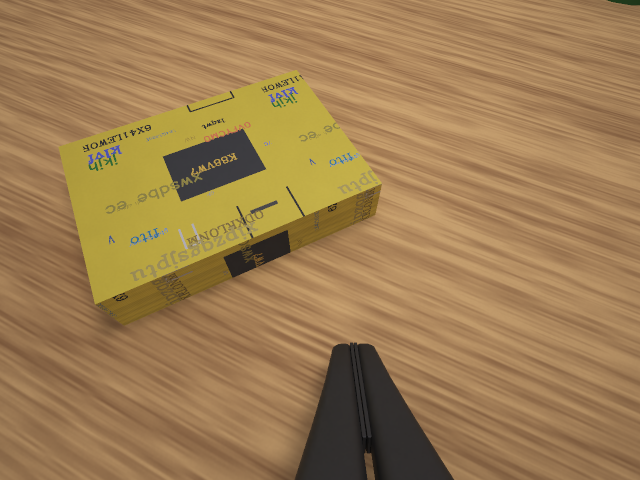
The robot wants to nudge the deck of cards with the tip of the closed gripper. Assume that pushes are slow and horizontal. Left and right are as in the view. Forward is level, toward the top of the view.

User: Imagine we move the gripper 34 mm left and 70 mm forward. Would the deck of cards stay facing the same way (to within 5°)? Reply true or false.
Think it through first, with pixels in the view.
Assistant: The push goes from (353, 349) to (255, 166).
In the view, it goes mostly up.
The center of mass is at (221, 181).
The push's line passes right of the center of mass.
Pushing up, right of the center of mass, turns it counterclockwise.
Answer: false

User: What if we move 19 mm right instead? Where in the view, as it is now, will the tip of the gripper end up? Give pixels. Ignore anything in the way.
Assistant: (418, 349)
